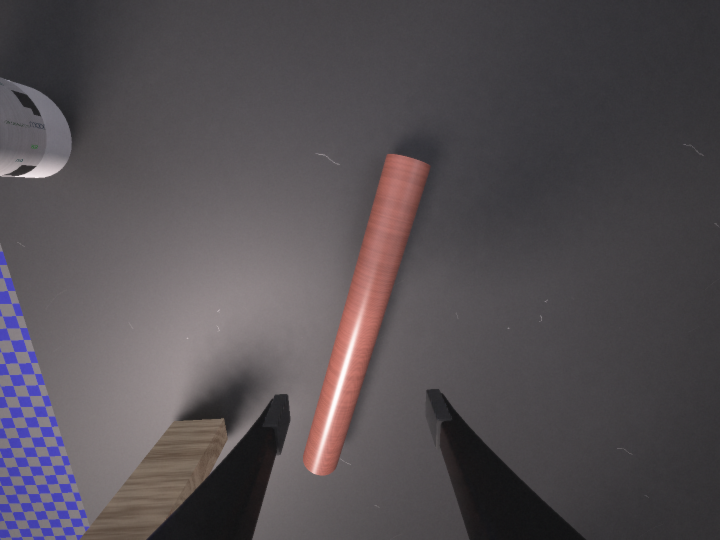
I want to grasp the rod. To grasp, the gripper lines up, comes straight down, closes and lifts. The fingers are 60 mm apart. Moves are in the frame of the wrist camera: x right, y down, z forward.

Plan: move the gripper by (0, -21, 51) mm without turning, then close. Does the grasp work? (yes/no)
no

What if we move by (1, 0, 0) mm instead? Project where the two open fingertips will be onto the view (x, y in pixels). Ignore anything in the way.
(292, 407) and (428, 402)

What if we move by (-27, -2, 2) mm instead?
(230, 399) and (364, 394)
